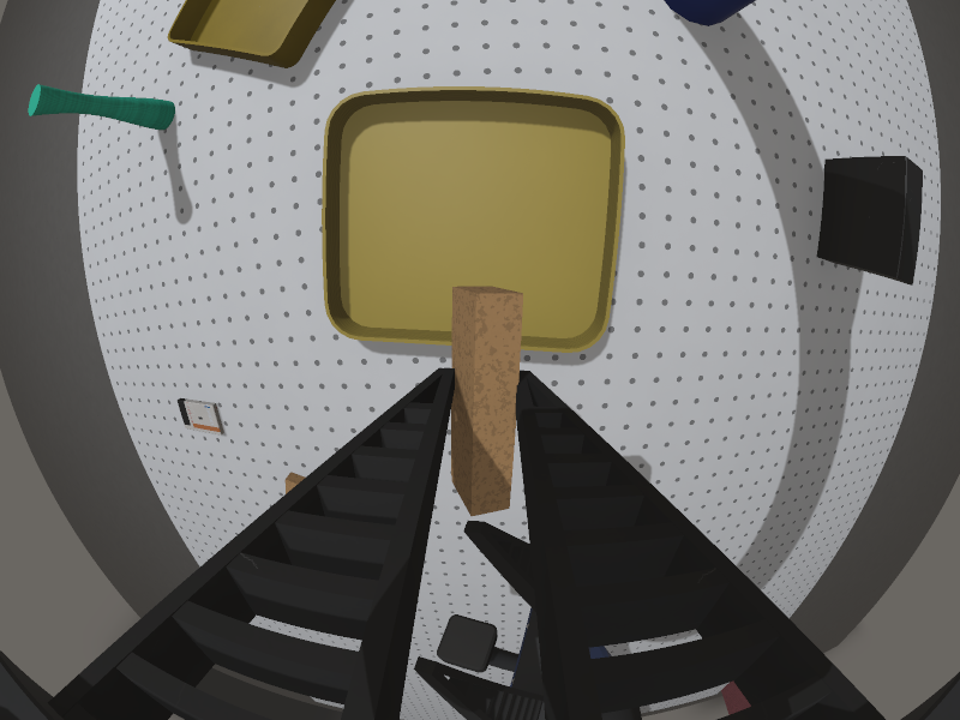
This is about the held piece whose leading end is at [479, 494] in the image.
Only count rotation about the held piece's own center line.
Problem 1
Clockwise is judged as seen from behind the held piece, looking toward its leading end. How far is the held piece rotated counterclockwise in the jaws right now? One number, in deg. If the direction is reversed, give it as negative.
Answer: 21.2

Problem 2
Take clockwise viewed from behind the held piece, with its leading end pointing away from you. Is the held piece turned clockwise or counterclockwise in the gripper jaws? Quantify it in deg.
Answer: 21.2° counterclockwise

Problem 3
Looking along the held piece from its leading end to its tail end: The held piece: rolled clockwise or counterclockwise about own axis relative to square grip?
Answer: Clockwise

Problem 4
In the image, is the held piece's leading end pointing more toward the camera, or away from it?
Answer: Away

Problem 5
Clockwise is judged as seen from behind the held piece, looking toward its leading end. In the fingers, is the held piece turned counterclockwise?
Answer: Yes
